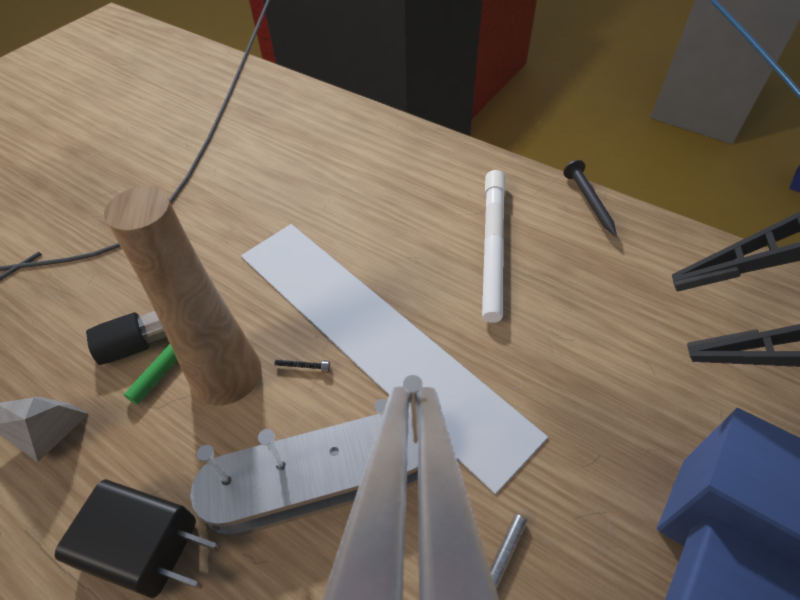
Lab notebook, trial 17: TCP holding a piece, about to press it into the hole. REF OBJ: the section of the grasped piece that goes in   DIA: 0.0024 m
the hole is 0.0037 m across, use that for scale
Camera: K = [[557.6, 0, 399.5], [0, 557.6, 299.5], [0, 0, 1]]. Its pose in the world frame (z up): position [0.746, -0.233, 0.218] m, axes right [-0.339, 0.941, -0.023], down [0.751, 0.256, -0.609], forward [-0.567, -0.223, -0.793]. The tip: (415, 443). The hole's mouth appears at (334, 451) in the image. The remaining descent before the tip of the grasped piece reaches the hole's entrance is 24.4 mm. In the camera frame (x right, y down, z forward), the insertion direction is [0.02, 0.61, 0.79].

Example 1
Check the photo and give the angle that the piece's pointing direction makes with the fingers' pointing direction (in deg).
50°
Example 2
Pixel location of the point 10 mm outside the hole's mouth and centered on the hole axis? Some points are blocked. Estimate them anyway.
(330, 440)
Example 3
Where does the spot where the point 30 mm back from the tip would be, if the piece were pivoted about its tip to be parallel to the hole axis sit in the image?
(415, 401)
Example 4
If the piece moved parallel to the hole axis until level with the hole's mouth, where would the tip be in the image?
(415, 470)
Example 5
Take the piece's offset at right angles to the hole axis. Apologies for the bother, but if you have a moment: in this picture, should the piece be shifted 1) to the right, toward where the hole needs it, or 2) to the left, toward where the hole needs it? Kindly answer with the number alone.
2
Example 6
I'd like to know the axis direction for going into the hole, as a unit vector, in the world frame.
[0.00, 0.00, -1.00]
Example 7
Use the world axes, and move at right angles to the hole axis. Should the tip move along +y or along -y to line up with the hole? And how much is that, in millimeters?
-y, 31.2 mm
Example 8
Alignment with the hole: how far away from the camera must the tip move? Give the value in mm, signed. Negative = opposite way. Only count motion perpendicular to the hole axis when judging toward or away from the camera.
12.7
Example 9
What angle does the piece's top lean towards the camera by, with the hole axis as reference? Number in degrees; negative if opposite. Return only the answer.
-1
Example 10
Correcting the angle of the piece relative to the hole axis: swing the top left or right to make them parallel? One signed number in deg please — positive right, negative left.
1
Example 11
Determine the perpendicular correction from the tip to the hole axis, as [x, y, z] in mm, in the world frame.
[3.3, -31.2, 0.0]
